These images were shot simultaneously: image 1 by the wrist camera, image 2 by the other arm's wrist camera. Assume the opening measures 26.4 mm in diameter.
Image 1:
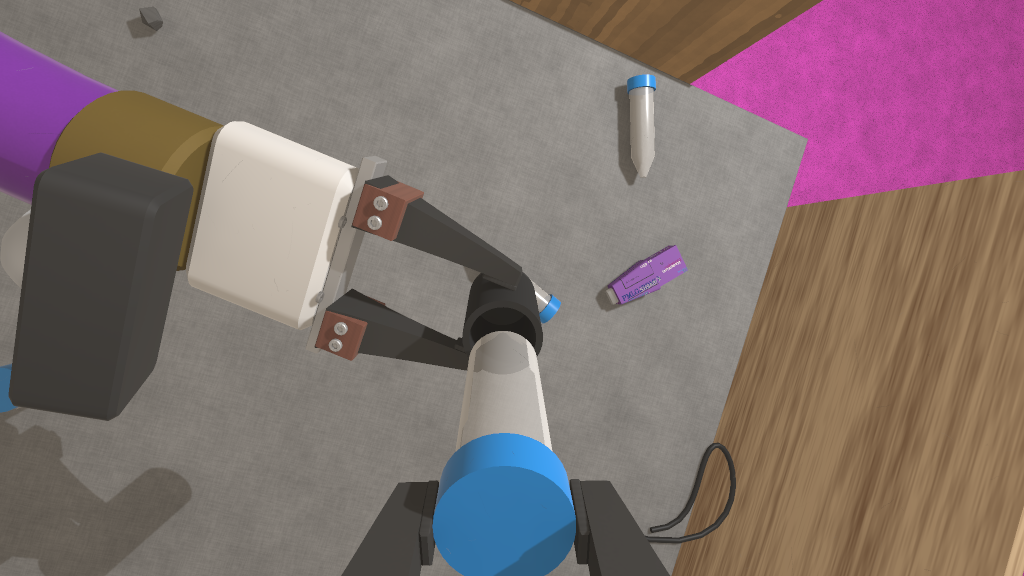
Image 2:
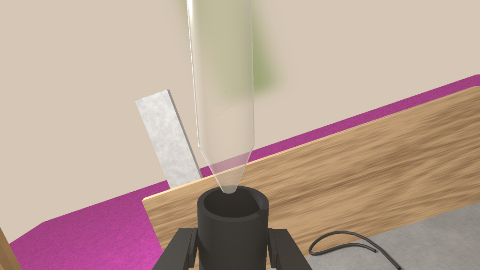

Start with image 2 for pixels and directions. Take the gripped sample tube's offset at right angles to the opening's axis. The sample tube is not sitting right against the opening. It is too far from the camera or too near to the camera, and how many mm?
Too near to the camera, by 0.7 mm.
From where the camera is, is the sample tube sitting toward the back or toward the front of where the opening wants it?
front
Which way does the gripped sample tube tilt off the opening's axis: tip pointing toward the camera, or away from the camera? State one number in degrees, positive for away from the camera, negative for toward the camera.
1
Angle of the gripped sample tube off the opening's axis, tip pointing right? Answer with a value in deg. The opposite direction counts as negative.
3
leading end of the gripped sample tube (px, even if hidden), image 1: [502, 339]
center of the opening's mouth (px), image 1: [502, 338]
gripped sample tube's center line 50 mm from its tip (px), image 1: [503, 404]
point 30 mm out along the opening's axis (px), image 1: [502, 375]
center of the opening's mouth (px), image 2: [233, 200]
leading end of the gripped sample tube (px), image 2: [229, 190]
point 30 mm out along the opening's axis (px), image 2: [233, 136]
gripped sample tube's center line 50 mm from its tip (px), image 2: [223, 73]
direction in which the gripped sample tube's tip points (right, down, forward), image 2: [0.04, 0.97, 0.24]
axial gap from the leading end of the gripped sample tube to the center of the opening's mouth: 5.6 mm
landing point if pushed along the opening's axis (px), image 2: [228, 201]
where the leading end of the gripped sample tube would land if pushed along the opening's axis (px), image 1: [502, 333]
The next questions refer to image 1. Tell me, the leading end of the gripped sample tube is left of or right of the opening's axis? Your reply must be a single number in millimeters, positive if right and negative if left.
0.0
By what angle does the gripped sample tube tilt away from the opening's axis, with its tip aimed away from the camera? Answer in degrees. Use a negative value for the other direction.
3
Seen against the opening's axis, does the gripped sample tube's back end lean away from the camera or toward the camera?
toward
